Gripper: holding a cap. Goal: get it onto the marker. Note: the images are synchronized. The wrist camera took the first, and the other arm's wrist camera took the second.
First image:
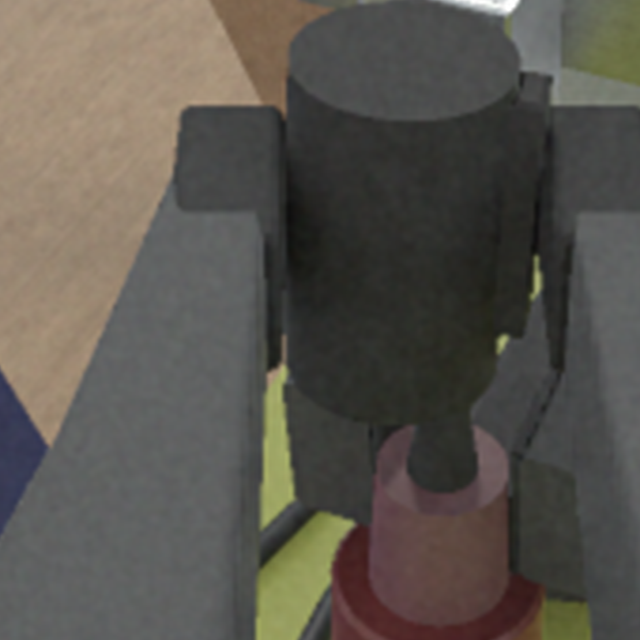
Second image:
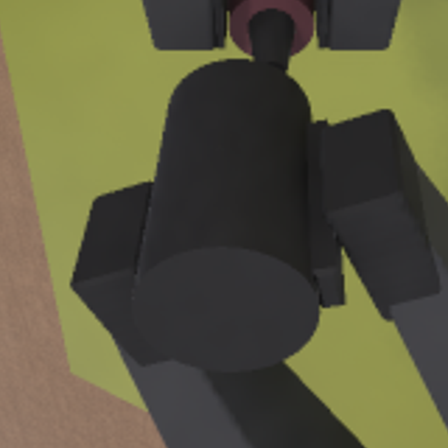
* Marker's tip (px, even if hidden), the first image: [445, 391]
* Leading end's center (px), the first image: [390, 358]
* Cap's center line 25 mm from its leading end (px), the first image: [402, 106]
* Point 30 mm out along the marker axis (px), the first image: [455, 113]
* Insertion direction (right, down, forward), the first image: [0.00, 0.77, 0.64]
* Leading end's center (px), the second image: [239, 116]
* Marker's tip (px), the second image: [271, 73]
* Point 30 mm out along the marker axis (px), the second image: [271, 277]
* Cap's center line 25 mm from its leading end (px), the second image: [228, 276]
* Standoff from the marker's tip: 4.8 mm
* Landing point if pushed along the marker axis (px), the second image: [240, 89]
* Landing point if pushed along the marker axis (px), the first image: [390, 399]

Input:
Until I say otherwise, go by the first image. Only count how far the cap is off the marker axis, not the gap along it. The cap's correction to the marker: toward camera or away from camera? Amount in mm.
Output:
Away from camera, 1.1 mm.

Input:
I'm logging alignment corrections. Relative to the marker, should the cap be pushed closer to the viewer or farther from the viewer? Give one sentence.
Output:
It should be pushed farther from the viewer.

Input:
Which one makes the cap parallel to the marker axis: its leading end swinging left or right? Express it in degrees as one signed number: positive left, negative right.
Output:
-1.2

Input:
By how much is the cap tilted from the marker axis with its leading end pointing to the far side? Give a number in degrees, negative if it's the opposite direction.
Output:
-5.4

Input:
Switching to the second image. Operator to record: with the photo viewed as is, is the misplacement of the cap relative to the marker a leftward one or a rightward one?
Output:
Leftward

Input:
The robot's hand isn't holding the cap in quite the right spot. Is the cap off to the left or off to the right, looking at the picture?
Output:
It's off to the left.

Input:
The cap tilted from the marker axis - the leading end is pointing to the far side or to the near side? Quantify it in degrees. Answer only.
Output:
Far side, 5.4 degrees

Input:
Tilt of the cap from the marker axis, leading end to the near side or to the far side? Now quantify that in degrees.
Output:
Far side, 5.4 degrees
